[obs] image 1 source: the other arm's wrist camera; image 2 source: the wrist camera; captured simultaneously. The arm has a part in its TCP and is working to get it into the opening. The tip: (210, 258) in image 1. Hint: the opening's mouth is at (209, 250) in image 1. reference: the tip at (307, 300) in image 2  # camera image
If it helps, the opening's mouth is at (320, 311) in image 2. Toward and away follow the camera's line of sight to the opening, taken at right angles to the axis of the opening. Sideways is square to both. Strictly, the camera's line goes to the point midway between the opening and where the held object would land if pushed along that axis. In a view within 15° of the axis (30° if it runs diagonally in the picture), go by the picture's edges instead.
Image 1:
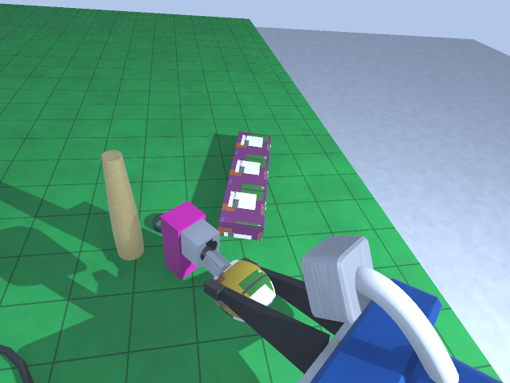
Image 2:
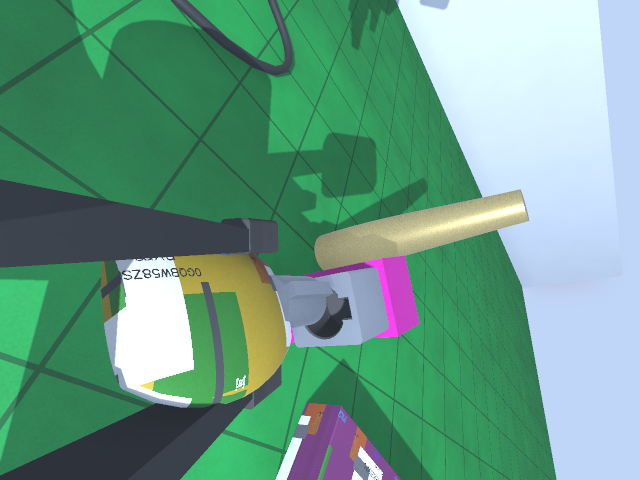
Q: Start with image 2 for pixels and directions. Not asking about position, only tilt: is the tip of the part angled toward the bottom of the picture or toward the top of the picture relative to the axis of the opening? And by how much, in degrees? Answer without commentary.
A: 5.4° down
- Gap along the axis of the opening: 7.3 mm
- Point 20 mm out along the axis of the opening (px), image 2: (284, 322)
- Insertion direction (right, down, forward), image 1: [-0.74, -0.50, 0.46]
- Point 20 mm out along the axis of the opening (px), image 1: (225, 263)

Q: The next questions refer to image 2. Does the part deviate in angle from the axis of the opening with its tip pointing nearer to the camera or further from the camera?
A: Further
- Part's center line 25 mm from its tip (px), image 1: (228, 276)

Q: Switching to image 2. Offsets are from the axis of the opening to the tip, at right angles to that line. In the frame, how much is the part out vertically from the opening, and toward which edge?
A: 5.2 mm, toward the top edge

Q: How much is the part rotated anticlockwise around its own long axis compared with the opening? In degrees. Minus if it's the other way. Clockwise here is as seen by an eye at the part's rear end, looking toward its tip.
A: 15.9

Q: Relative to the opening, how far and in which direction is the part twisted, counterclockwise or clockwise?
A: It's twisted 15.9° counterclockwise.
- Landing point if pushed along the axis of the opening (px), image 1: (204, 253)
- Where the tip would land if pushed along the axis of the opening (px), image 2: (319, 297)
